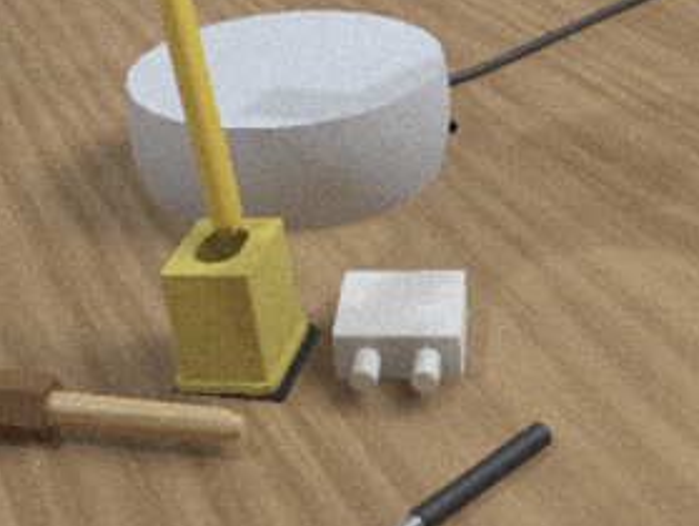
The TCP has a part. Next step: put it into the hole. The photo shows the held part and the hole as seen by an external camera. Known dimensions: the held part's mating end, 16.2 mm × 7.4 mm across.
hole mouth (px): [221, 245]
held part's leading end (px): [229, 230]
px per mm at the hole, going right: 3.3
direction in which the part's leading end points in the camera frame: [0.23, 0.95, 0.23]
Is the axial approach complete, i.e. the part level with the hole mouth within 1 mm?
yes
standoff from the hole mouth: 1 mm
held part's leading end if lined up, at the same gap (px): [221, 243]
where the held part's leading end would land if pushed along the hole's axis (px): [230, 232]
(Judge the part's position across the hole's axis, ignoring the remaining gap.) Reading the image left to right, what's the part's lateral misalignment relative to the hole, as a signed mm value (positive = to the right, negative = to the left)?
+3 mm
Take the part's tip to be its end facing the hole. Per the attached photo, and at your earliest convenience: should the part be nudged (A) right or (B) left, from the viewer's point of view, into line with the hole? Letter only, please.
B
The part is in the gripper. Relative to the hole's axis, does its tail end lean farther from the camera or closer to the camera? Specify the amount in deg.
farther, 7.0 degrees
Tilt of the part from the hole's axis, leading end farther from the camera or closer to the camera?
closer
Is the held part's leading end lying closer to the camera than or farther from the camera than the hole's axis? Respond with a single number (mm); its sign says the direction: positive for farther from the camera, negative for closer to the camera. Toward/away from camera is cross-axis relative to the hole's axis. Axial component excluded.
8
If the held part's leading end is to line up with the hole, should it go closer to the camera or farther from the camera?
closer
